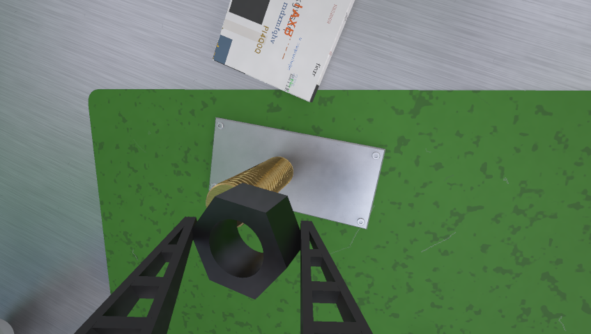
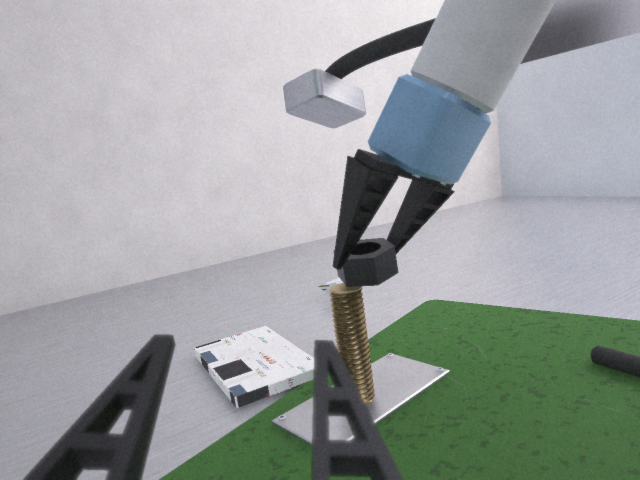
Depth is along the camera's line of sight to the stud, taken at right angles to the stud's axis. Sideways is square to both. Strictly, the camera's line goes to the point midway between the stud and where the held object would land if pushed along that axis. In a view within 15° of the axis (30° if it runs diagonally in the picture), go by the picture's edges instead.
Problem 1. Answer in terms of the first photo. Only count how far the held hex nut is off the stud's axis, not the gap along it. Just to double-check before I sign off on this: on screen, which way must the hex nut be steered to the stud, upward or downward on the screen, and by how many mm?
Upward, 18 mm
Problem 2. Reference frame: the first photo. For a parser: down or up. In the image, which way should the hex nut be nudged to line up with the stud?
up
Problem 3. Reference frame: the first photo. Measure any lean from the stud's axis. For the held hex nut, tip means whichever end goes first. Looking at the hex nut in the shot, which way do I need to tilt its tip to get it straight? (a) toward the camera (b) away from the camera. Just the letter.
b
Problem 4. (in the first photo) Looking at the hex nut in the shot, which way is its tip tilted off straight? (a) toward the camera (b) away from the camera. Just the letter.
a
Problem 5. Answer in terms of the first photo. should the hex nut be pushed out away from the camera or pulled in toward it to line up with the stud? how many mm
pushed out away from the camera, 9 mm
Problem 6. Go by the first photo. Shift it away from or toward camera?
Away
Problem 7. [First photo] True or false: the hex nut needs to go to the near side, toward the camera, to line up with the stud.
False
